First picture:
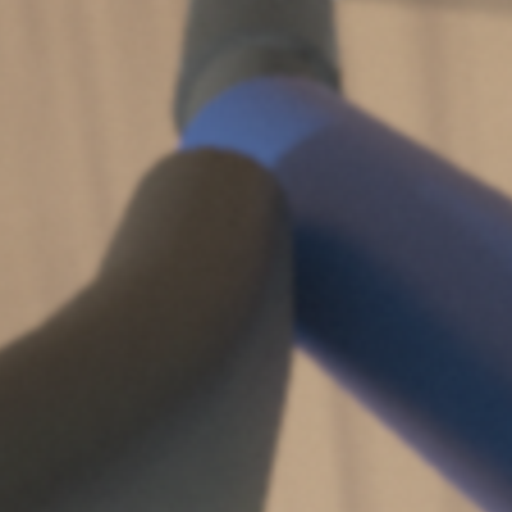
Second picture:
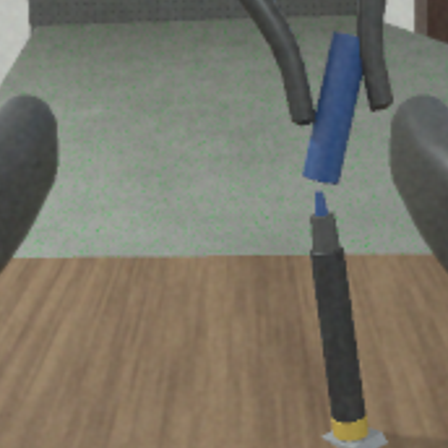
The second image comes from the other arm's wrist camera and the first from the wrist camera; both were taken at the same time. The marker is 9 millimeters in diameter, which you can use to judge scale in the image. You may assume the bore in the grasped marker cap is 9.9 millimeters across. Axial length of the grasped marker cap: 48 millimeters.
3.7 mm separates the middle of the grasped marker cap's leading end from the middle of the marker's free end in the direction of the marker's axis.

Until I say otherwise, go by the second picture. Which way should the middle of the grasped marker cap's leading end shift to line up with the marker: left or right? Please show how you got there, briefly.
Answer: Leading end at [320, 179], marker at [319, 192]
Gap along the axis ≈ 3.7 mm
Pushed straight on, it lands at [321, 190]
Its miss has a component of 2.9 px right
Scale that way ≈ 3.06 px/mm
Offset = 2.9 / 3.06 = 0.9 mm
Answer: left

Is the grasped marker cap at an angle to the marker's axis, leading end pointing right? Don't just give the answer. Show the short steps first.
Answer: Leading end at [320, 179]
30 mm back along its center line: [339, 90]
If it were straight, that would be at [308, 89]
The difference has a component of 30.7 px right
At about 3.07 px/mm, that's 30.7 / 3.07 = 10.0 mm
Its back end leans asin(10.0 / 30) = 19° that way, so its leading end points left
Answer: no

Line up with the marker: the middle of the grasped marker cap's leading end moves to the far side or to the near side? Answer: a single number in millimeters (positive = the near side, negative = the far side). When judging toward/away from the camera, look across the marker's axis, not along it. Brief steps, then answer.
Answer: The second picture: leading end at [320, 179], marker at [319, 192]
The first picture: leading end at [271, 180], marker at [256, 191]
Let g be the gap along the axis, d the offset away from the second picture's camera, and s the offset to the right in the second picture
s ≈ 1.0 mm
In the second picture it looks 4.0 mm out along the axis: 0.98 g + 0.17 d = 4.0
In the first picture it looks -0.7 mm out along the axis: 0.29 g - 0.96 d - 0.08 s = -0.7
Solving: g = 3.8 mm, d = 1.8 mm
Answer: 1.8
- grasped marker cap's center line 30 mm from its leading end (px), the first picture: [486, 337]
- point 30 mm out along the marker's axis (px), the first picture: [251, 372]
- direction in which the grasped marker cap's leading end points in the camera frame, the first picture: [-0.40, -0.20, 0.89]
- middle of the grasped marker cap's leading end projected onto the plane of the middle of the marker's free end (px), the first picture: [271, 162]
